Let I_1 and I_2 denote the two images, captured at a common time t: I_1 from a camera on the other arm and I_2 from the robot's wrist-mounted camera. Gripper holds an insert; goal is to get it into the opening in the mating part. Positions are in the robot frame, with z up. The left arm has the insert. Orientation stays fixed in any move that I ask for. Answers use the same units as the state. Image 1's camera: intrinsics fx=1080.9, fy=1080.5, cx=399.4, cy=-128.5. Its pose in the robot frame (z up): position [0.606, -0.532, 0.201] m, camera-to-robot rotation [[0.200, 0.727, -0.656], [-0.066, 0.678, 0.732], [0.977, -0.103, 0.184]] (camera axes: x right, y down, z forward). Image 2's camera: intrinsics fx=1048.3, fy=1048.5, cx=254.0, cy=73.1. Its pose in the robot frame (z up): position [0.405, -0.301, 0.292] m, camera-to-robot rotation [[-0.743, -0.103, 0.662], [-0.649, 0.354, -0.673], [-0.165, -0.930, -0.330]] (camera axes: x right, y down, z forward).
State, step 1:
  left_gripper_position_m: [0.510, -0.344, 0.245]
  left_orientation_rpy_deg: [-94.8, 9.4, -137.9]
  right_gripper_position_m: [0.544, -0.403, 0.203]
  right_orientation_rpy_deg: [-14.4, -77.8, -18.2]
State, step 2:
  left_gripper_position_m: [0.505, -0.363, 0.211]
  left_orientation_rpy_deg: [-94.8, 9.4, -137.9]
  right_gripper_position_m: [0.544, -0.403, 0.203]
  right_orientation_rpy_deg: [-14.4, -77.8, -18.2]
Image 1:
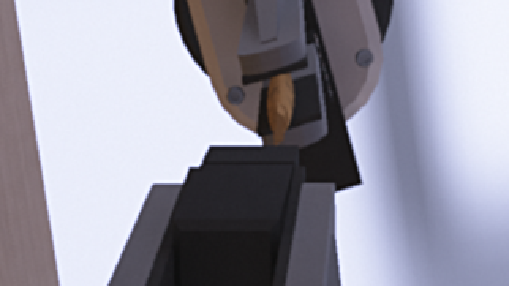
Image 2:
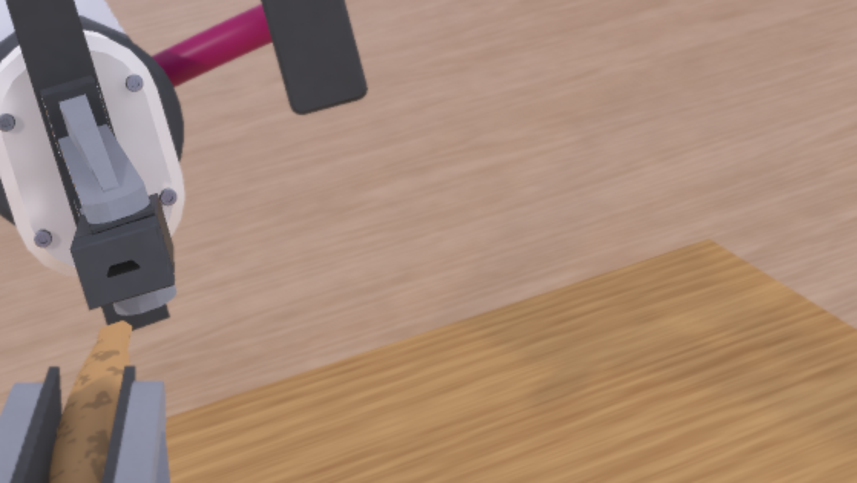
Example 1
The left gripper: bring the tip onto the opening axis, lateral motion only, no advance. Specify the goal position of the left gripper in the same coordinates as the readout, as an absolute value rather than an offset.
[0.505, -0.363, 0.211]

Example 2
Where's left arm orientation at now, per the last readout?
[-94.8, 9.4, -137.9]

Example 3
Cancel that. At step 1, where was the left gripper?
[0.510, -0.344, 0.245]
